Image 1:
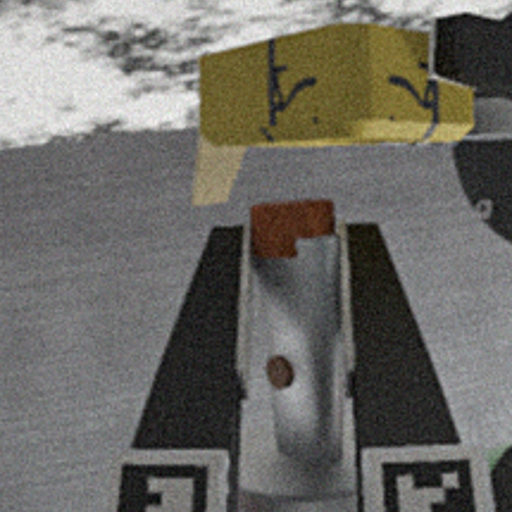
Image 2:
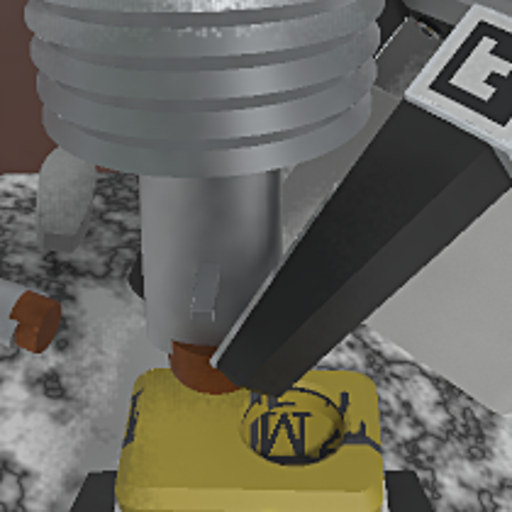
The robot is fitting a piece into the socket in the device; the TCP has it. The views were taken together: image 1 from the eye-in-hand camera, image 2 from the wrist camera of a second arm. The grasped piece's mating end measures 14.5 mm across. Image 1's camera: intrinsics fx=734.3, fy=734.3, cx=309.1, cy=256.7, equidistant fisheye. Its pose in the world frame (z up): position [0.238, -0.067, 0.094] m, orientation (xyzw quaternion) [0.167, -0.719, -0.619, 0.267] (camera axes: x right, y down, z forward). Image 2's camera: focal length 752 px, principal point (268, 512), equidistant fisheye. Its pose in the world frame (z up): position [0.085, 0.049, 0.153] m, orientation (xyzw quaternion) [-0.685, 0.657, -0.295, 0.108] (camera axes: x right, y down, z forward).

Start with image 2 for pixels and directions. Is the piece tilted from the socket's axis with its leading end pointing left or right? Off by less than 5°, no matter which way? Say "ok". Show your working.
Leading end at (216, 360)
50 mm back along its center line: (205, 53)
If it were straight, that would be at (194, 47)
The difference has a component of 11.6 px right
At about 9.29 px/mm, that's 11.6 / 9.29 = 1.2 mm
Its back end leans asin(1.2 / 50) = 1° that way, so its leading end points left
Answer: ok
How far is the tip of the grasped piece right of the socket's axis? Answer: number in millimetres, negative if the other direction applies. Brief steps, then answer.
Leading end at (216, 360), socket at (293, 421)
Gap along the axis ≈ 9.9 mm
Pushed straight in, it lands at (220, 403)
Its miss has a component of 73.2 px left
Scale that way ≈ 6.24 px/mm
Offset = 73.2 / 6.24 = 11.7 mm
Answer: -11.7
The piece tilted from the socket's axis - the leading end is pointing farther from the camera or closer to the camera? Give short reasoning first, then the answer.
Leading end at (216, 360)
50 mm back along its center line: (205, 53)
If it were straight, that would be at (194, 47)
The difference has a component of 6.1 px closer to the camera
At about 3.26 px/mm, that's 6.1 / 3.26 = 1.9 mm
Its back end leans asin(1.9 / 50) = 2° that way, so its leading end points farther from the camera
Answer: Farther
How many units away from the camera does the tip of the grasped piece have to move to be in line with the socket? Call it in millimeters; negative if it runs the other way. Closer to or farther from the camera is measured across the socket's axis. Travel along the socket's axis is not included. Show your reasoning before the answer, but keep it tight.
Image 2: leading end at (216, 360), socket at (293, 421)
Image 1: leading end at (291, 202), socket at (354, 141)
Let g be the gap along the axis, d the offset away from image 2's camera, and s the offset to the right in image 2
s ≈ -11.7 mm
In image 2 it looks 8.9 mm out along the axis: 0.64 g + 0.76 d + 0.06 s = 8.9
In image 1 it looks 10.1 mm out along the axis: 1.0 g - 0.02 d - 0.02 s = 10.1
Solving: g = 10.0 mm, d = 4.3 mm
Answer: -4.3
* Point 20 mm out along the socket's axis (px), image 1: (356, 264)
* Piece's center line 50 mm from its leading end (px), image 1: (310, 475)
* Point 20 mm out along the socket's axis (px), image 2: (297, 329)
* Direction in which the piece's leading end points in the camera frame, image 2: [-0.02, 0.52, 0.86]
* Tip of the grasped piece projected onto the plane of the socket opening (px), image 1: (290, 143)
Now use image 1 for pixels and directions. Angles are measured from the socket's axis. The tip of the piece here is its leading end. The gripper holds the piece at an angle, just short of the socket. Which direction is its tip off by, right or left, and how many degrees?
Left, 3 degrees
